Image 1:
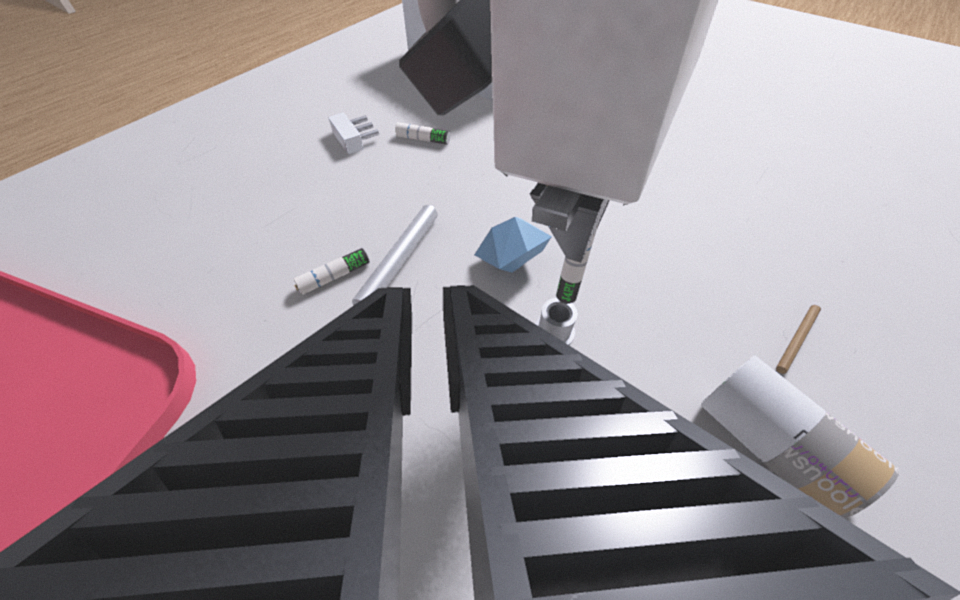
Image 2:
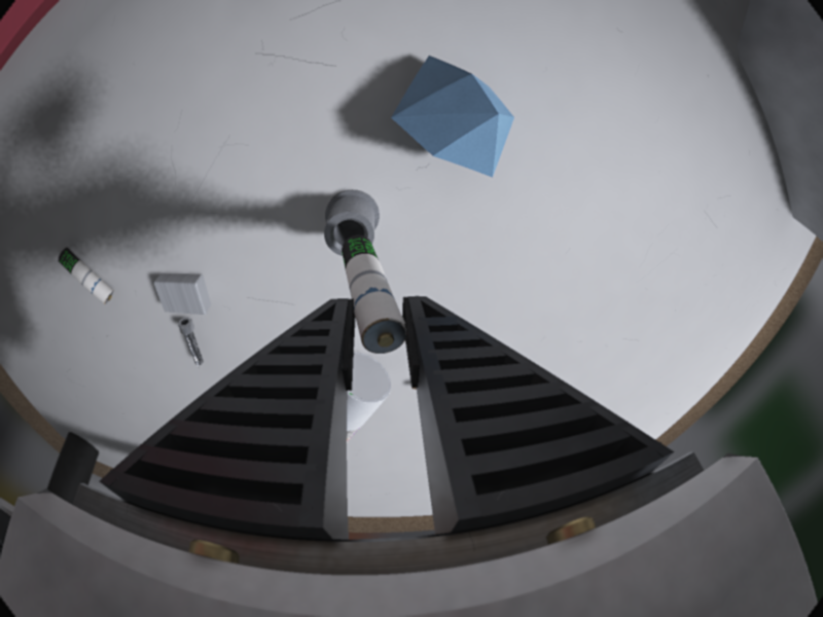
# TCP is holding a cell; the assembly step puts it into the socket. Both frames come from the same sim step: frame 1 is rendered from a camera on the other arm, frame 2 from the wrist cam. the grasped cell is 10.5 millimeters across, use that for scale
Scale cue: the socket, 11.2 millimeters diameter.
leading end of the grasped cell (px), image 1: (566, 297)
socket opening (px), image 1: (559, 312)
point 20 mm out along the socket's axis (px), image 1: (566, 288)
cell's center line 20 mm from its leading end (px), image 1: (574, 265)
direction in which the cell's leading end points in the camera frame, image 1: [-0.04, 0.73, 0.69]
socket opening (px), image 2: (349, 235)
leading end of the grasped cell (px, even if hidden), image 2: (357, 249)
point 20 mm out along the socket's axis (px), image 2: (344, 264)
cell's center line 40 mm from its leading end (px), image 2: (381, 326)
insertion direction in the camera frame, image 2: [-0.10, -0.64, 0.76]
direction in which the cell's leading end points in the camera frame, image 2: [-0.28, -0.59, 0.76]
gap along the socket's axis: 9.2 mm
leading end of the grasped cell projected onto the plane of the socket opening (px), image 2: (358, 236)
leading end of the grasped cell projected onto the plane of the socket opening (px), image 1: (562, 307)
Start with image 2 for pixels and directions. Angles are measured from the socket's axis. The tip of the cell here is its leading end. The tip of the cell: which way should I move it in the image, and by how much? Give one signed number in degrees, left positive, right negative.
-10°
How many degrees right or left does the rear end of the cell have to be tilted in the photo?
10° left.
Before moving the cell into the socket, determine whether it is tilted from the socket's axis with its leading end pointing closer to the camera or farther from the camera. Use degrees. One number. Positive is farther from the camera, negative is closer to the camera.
4
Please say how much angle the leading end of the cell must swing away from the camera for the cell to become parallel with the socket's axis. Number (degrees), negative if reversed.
-4
